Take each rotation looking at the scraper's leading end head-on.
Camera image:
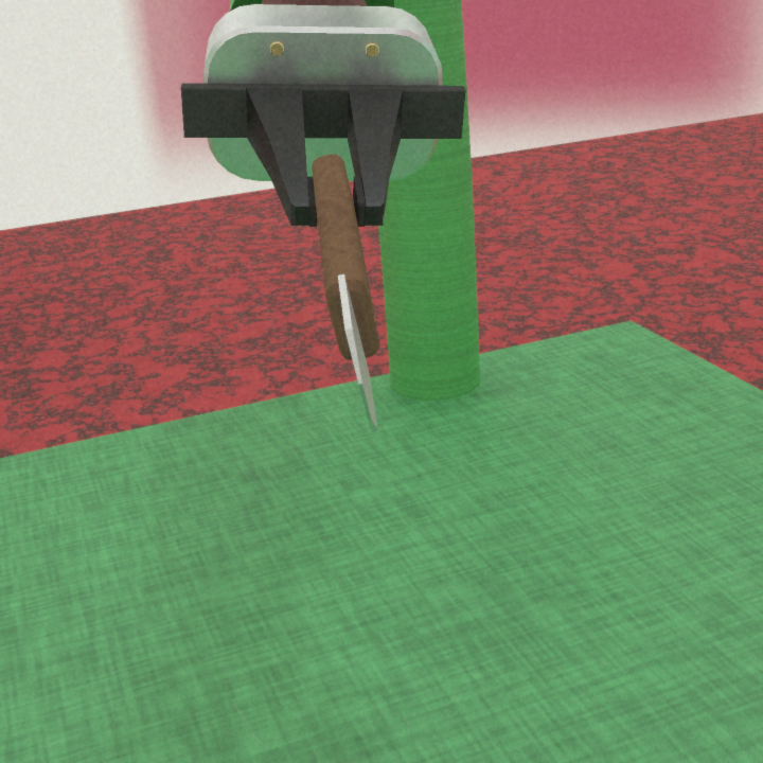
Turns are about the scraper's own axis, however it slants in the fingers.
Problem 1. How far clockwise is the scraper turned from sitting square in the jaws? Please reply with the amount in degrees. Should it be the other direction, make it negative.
-14

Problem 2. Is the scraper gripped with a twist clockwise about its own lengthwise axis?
no
